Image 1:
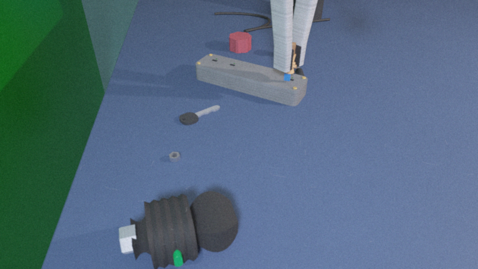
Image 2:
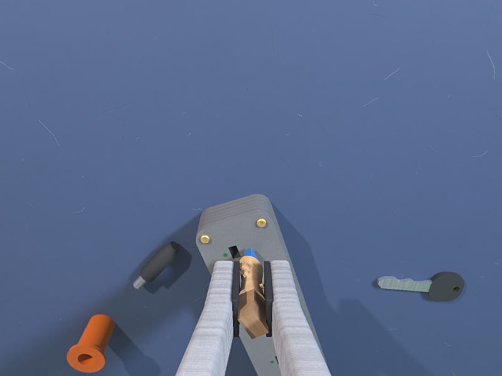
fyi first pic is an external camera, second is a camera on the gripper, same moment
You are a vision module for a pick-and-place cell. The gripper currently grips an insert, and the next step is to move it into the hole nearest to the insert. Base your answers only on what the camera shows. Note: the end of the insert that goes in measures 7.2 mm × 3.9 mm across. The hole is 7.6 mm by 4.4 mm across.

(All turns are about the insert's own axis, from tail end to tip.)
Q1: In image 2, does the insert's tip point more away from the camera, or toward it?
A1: away
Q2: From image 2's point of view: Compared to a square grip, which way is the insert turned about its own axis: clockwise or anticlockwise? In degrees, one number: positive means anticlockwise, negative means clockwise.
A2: 28
